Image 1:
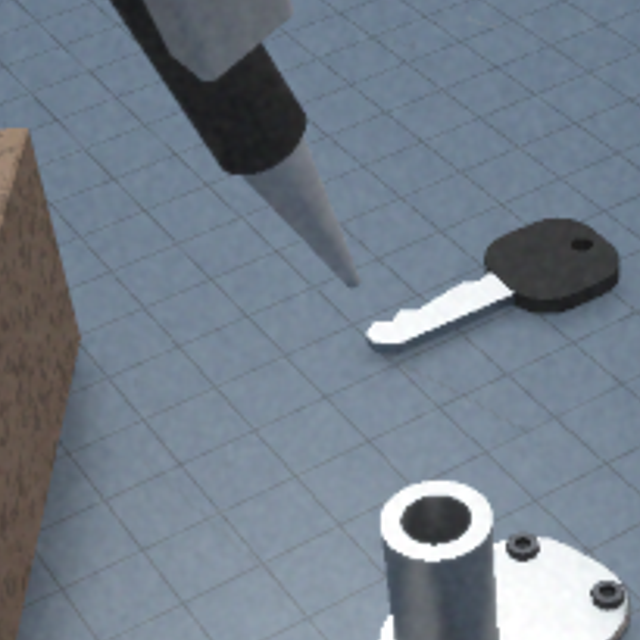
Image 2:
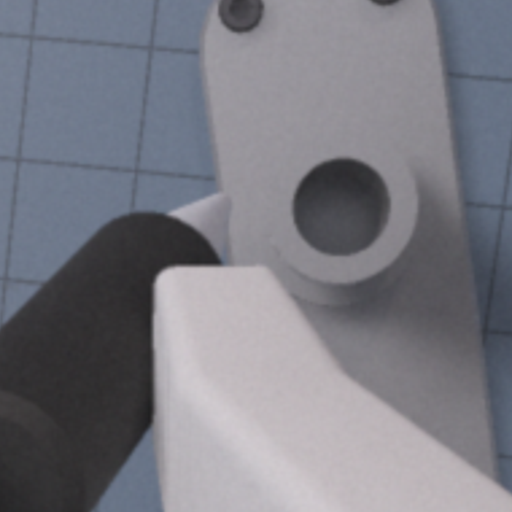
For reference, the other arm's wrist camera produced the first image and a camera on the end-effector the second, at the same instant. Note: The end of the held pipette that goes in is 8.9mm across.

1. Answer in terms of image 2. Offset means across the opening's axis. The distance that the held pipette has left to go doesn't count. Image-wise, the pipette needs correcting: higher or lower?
Higher
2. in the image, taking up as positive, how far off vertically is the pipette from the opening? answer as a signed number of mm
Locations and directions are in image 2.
-1.5 mm
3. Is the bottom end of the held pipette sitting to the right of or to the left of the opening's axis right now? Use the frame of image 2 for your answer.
Left
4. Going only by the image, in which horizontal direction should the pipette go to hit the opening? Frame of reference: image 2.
Rightward
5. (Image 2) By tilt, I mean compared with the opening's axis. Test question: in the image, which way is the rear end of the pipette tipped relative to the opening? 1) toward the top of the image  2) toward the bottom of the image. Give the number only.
2
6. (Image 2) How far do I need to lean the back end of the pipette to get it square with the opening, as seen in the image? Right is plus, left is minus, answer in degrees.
10°
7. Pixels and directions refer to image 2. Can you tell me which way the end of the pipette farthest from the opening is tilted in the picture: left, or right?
Left
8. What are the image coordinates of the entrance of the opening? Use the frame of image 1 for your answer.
[436, 519]
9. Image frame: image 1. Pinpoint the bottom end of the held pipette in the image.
[354, 283]
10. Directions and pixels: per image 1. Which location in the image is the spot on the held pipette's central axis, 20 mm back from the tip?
[277, 163]
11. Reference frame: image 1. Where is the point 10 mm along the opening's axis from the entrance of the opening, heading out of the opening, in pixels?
[431, 464]
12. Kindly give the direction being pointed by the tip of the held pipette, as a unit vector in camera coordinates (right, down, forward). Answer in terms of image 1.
[0.42, 0.64, 0.65]
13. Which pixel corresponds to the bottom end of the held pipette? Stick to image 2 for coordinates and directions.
[221, 203]
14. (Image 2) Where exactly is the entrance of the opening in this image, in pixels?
[341, 207]
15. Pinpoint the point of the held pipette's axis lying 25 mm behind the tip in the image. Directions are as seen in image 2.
[145, 294]
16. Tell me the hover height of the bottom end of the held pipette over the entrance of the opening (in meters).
0.0341
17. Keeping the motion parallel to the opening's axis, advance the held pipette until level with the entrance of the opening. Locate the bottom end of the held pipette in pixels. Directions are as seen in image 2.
[233, 224]
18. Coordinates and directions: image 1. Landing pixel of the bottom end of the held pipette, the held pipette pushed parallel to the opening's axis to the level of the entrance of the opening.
[377, 484]
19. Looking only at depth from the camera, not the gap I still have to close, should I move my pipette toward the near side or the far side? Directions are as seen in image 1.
Toward the near side.
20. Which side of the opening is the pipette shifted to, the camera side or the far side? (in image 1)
The far side, 7.7 mm.
